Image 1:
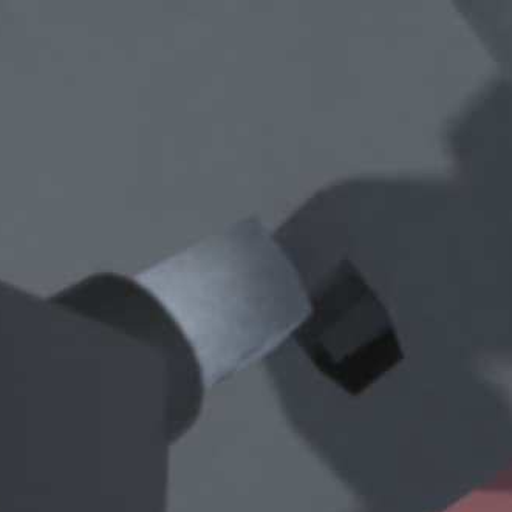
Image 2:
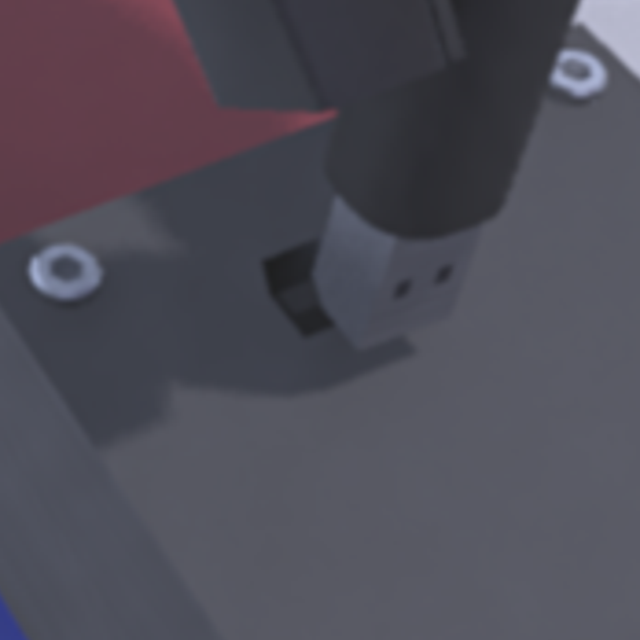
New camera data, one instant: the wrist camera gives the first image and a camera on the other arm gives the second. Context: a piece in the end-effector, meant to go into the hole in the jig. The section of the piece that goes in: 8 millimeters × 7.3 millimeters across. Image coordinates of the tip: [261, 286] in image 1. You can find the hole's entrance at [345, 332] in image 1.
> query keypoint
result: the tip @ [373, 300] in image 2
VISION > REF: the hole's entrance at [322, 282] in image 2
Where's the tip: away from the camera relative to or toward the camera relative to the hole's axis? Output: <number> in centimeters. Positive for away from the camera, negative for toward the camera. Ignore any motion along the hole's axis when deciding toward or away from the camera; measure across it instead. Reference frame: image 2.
-0.42

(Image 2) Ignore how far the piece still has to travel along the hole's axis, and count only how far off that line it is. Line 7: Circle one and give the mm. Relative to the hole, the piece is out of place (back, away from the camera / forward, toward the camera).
Forward, toward the camera, 4.2 mm

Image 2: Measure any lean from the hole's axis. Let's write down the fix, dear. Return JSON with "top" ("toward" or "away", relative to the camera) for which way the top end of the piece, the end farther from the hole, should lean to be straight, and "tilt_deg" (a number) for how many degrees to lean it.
{"top": "toward", "tilt_deg": 4}

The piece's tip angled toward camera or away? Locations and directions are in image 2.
toward

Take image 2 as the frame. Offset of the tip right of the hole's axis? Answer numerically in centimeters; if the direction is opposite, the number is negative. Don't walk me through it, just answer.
0.38

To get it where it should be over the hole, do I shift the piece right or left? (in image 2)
left

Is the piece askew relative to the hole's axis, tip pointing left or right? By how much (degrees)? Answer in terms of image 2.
left, 4 deg

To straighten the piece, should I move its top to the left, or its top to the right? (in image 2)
Top to the left

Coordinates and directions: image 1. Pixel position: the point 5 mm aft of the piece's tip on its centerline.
[211, 315]

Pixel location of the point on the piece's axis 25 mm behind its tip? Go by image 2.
[460, 37]

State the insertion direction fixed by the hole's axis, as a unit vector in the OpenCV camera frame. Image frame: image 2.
[0.00, 0.72, 0.69]

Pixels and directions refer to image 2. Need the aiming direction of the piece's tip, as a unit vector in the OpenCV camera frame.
[-0.08, 0.75, 0.66]

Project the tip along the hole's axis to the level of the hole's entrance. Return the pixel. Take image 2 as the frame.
[365, 336]

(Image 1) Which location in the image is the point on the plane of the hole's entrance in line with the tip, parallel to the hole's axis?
[298, 266]

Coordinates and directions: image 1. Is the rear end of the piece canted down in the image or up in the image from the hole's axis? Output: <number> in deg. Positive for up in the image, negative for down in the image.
-1

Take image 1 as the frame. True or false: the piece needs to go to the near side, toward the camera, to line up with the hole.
True
